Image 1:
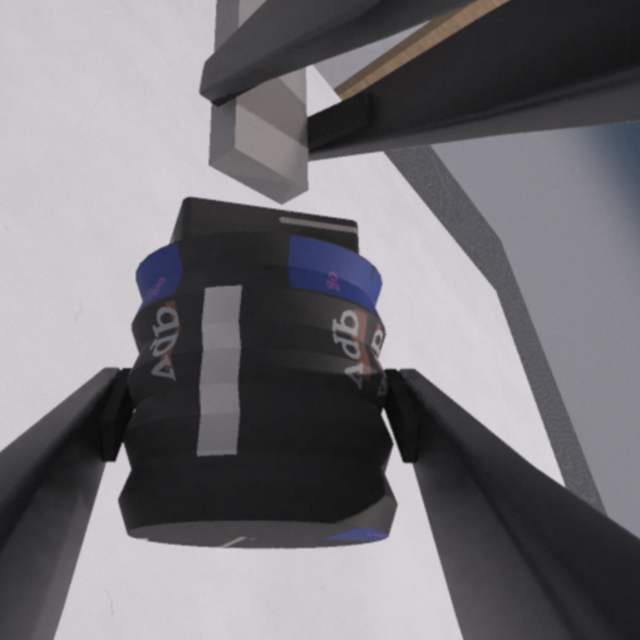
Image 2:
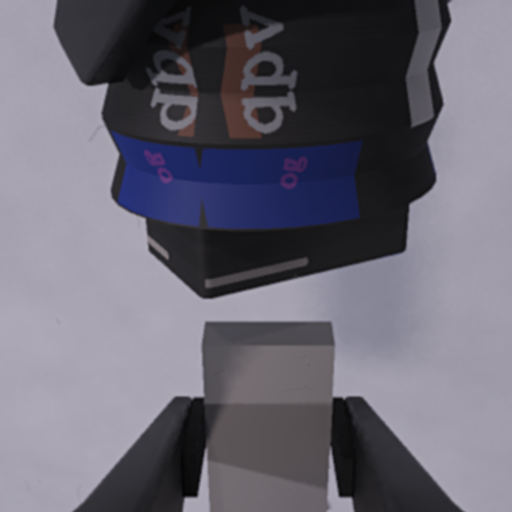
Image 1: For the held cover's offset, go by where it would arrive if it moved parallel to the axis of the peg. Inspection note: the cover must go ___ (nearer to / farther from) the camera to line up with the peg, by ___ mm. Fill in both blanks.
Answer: Farther from, 2.0 mm

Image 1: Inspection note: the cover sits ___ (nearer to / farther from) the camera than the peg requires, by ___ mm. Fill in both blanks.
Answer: Nearer to, 2.0 mm

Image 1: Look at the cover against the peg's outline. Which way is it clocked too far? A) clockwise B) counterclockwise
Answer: B

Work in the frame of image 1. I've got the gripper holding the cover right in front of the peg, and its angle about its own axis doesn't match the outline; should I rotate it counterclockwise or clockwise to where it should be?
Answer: Rotate it 28.5° clockwise.

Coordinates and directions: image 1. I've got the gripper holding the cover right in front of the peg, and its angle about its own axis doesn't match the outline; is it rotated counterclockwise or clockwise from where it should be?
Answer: It's rotated 28.5° counterclockwise from where it should be.

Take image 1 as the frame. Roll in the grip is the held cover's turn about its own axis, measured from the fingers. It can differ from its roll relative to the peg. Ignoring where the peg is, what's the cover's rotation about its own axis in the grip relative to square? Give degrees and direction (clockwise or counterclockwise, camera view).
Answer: 14.8° clockwise

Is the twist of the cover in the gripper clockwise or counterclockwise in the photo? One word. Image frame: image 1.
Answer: clockwise
